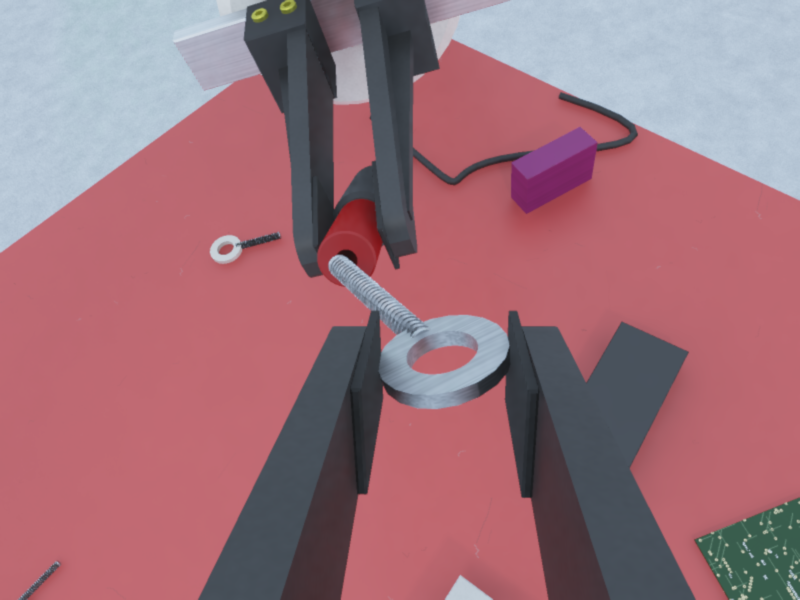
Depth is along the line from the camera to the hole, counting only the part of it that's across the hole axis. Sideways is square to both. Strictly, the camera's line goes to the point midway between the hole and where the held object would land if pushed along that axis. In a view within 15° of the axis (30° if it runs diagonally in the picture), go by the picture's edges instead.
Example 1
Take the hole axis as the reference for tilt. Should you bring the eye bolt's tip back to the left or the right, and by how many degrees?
The right, 26°
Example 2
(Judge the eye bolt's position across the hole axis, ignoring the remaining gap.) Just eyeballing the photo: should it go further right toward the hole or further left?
It should go further right.
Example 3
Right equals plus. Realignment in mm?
1.0 mm
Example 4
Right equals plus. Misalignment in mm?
-1.0 mm
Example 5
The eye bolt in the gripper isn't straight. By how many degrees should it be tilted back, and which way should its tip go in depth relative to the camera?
13°, tip toward the camera
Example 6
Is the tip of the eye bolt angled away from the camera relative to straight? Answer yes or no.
yes
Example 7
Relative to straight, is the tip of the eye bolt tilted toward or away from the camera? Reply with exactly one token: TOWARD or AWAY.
AWAY
